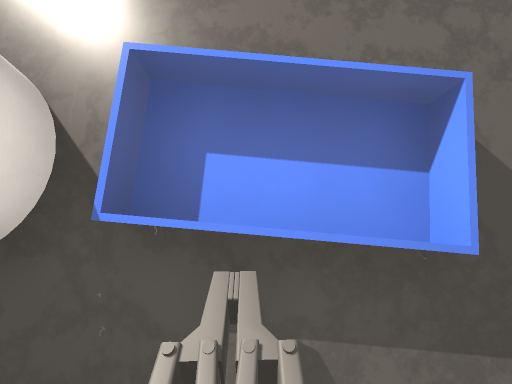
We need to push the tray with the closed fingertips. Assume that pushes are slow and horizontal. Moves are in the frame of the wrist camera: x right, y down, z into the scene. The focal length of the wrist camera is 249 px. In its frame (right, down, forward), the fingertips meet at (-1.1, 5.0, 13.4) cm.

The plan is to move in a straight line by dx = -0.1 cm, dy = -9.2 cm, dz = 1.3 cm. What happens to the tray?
It slides, and turns clockwise by about 30° (seen from above).

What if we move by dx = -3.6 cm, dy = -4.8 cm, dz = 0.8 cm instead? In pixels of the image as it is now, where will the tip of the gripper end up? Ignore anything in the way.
(173, 195)

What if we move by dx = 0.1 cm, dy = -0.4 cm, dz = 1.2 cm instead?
(239, 270)

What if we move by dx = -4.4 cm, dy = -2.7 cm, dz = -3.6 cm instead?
(117, 248)

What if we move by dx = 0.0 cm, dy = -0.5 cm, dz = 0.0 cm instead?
(235, 275)

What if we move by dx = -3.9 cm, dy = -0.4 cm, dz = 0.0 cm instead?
(163, 276)
